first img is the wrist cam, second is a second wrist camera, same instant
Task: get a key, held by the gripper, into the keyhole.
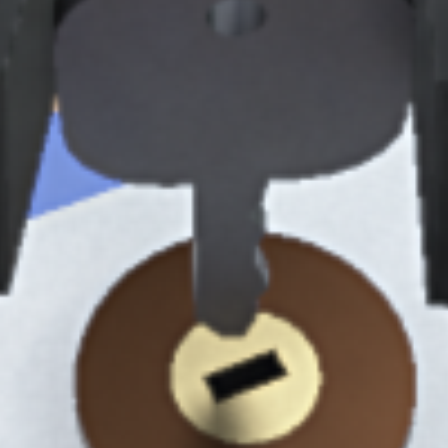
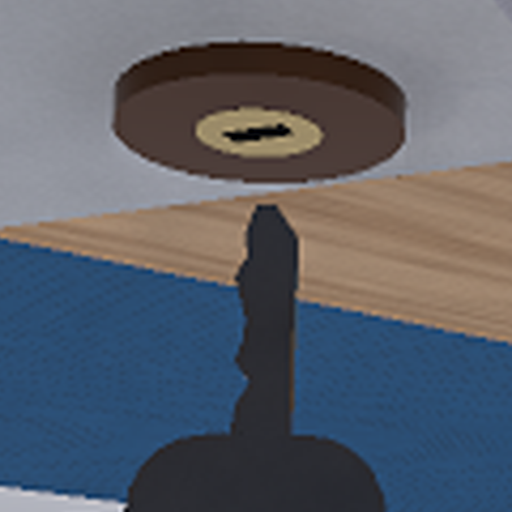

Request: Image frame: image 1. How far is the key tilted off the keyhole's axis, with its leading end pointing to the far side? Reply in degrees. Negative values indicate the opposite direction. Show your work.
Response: Leading end at [232, 325]
30 mm back along its center line: [233, 100]
If it were straight, that would be at [236, 105]
The difference has a component of 4.4 px to the far side
At about 11.74 px/mm, that's 4.4 / 11.74 = 0.4 mm
Its rear end leans asin(0.4 / 30) = 1° that way, so its leading end points to the near side
Answer: -1
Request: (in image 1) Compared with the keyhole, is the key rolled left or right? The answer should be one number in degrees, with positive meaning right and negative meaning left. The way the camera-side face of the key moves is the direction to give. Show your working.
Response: Across its leading end, its midline runs from [221, 325] to [243, 324]
Matched to the keyhole, that would run from [221, 329] to [242, 321]
So it's rolled about 20° left
Answer: -20
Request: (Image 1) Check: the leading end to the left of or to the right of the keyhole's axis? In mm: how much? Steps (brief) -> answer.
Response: Leading end at [232, 325], keyhole at [245, 376]
Gap along the axis ≈ 7.1 mm
Pushed straight in, it lands at [231, 370]
Its miss has a component of 14.1 px left
Scale that way ≈ 12.33 px/mm
Offset = 14.1 / 12.33 = 1.1 mm
Answer: 1.1 mm left
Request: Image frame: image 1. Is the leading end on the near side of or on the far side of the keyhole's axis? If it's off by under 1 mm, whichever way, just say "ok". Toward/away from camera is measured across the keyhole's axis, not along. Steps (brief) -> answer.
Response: Image 1: leading end at [232, 325], keyhole at [245, 376]
Image 2: leading end at [267, 207], keyhole at [258, 133]
Let g be the gap along the axis, d the offset away from image 1's camera, and s the offset to the right in image 1
s ≈ -1.1 mm
In image 1 it looks 3.9 mm out along the axis: 0.49 g + 0.87 d + 0.01 s = 3.9
In image 2 it looks 6.8 mm out along the axis: 0.93 g + 0.36 d + 0.02 s = 6.8
Solving: g = 7.2 mm, d = 0.5 mm
Answer: ok
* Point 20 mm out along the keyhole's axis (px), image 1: [249, 243]
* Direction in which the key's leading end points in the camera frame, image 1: [-0.01, 0.64, 0.76]
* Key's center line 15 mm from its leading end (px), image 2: [261, 362]
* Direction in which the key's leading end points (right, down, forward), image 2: [0.04, -0.99, 0.13]
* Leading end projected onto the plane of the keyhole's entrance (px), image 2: [270, 135]
